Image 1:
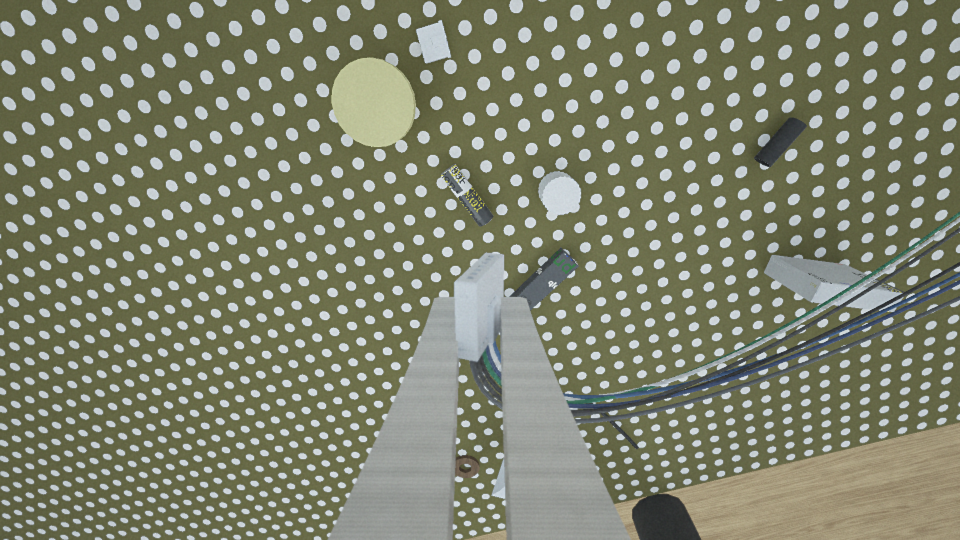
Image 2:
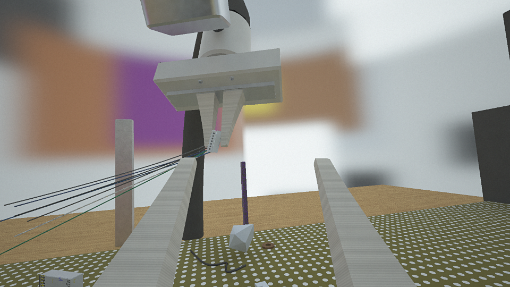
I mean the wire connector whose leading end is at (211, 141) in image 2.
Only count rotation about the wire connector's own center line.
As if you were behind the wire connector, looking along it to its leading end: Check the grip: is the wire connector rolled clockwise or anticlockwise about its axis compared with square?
anticlockwise
